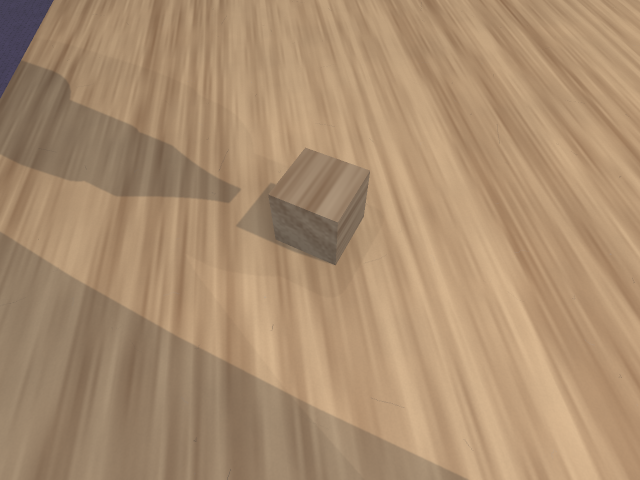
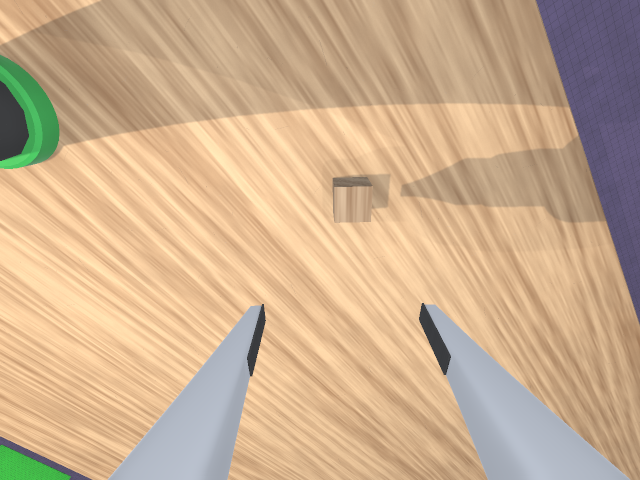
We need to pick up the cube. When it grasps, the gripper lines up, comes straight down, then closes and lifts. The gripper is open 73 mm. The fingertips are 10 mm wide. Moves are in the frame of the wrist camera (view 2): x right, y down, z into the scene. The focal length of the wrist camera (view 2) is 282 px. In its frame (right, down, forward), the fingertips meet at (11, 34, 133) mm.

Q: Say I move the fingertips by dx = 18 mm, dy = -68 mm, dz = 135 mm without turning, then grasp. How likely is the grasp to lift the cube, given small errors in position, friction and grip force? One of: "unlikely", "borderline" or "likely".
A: likely

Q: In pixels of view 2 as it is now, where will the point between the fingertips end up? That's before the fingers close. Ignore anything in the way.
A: (350, 203)

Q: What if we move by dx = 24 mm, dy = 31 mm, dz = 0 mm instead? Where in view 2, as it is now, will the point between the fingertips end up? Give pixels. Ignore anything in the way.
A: (393, 376)

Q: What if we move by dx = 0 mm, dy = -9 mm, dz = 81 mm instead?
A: (333, 273)

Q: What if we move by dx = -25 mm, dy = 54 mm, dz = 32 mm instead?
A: (296, 390)

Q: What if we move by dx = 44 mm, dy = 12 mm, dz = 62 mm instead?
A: (398, 306)

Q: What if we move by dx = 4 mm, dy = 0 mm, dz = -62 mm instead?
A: (376, 374)

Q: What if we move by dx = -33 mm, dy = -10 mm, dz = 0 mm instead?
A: (273, 289)

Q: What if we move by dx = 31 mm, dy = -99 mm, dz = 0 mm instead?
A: (408, 101)

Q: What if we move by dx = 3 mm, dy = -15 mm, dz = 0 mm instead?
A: (348, 279)
